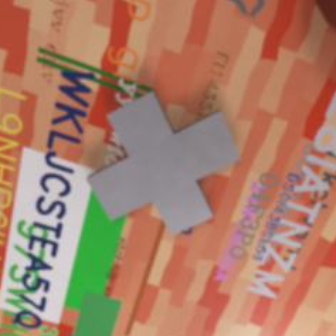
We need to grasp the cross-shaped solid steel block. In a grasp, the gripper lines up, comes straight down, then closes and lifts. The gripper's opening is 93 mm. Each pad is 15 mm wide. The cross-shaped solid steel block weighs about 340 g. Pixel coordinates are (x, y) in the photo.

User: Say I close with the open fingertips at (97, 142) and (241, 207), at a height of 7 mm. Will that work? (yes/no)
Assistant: yes
